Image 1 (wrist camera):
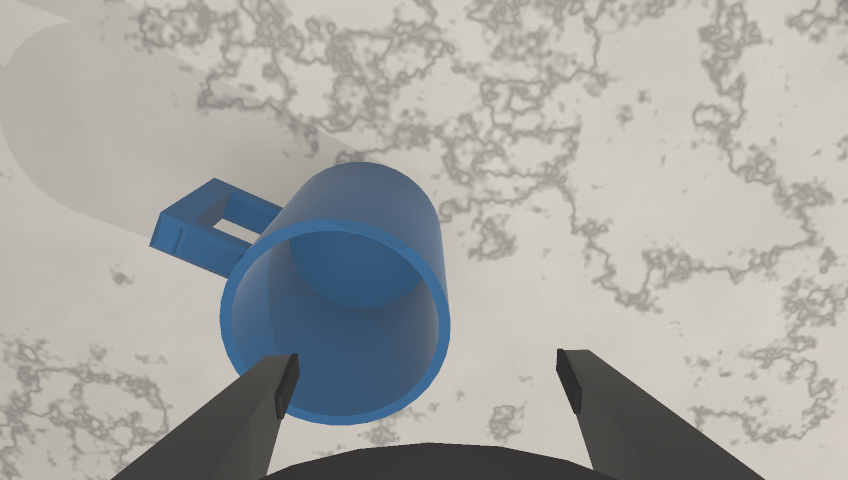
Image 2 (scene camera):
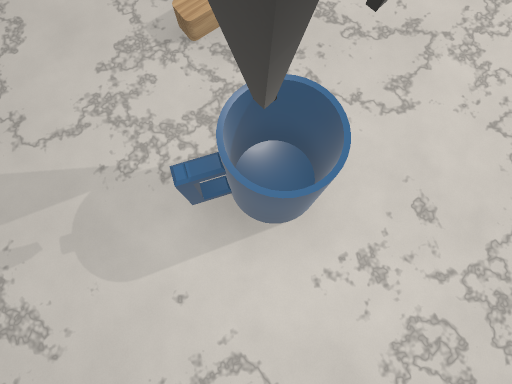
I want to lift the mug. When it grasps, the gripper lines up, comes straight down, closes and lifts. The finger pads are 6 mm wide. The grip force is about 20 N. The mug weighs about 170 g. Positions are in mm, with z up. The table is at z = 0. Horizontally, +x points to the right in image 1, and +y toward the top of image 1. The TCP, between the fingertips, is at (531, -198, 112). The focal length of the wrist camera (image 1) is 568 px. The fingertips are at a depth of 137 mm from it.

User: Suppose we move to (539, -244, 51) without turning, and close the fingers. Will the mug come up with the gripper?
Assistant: No.

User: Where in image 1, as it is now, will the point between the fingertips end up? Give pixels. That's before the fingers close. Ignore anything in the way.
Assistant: (446, 384)
